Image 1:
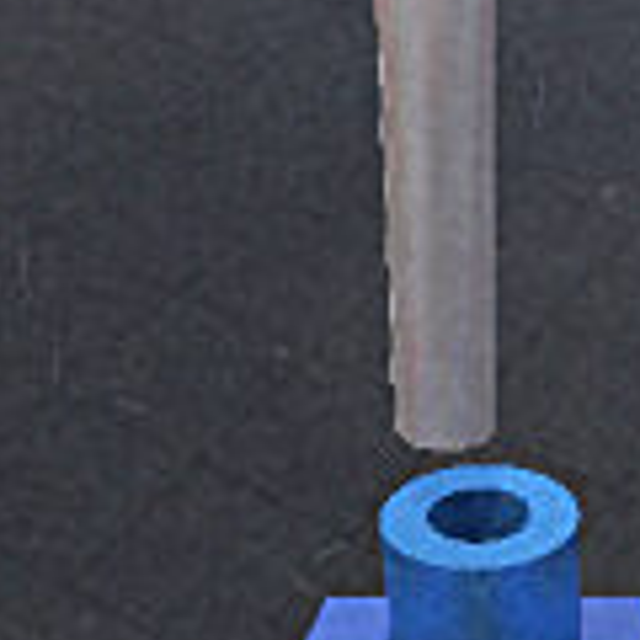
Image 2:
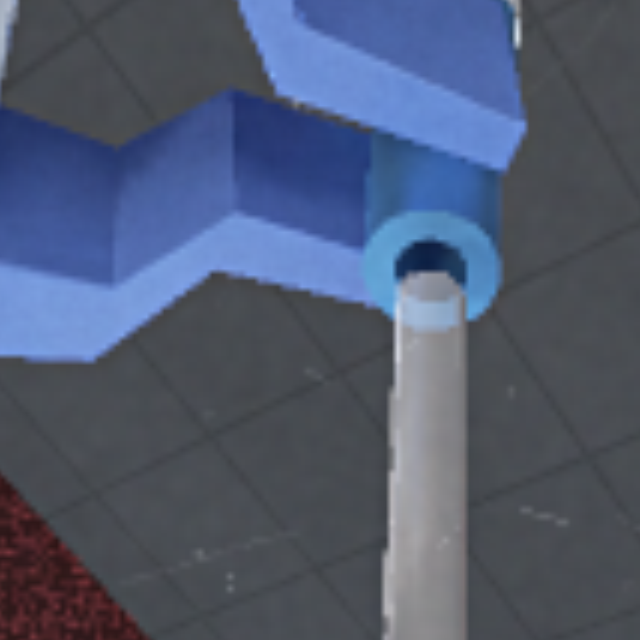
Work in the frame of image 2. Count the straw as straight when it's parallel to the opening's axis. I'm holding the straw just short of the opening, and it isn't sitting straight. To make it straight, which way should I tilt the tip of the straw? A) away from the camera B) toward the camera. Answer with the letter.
A

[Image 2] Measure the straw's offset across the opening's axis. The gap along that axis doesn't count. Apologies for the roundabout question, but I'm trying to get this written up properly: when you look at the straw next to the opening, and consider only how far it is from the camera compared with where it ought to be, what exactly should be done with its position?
Move it farther from the camera
